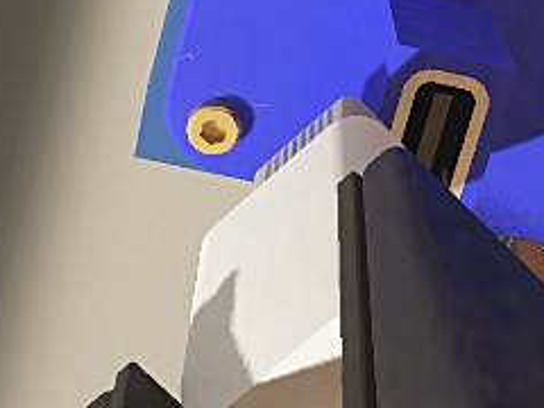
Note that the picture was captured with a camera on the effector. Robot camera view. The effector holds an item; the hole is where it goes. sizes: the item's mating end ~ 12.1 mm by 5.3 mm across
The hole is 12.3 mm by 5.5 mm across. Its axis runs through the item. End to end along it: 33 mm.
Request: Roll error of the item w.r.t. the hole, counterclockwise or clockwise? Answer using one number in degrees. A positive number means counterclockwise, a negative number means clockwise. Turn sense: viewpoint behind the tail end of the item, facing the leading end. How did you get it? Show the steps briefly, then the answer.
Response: Across its leading end, its midline runs from x=270, y=196 to x=370, y=109
Matched to the hole, that would run from x=302, y=213 to x=337, y=91
So it's rolled about 32° clockwise
Answer: -32

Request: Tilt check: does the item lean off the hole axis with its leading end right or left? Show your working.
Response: Leading end at x=319, y=152
20 mm back along its center line: x=319, y=297
If it were straight, that would be at x=331, y=299
The difference has a component of 11.0 px left
At about 13.8 px/mm, that's 11.0 / 13.8 = 0.8 mm
Its tail end leans asin(0.8 / 20) = 2° that way, so its leading end points right
Answer: Right

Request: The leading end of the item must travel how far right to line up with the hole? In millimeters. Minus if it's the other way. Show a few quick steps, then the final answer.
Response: Leading end at x=319, y=152, hole at x=430, y=147
Gap along the axis ≈ 0.4 mm
Pushed straight in, it lands at x=319, y=150
Its miss has a component of 109.8 px left
Scale that way ≈ 11.32 px/mm
Offset = 109.8 / 11.32 = 9.7 mm
Answer: 9.7
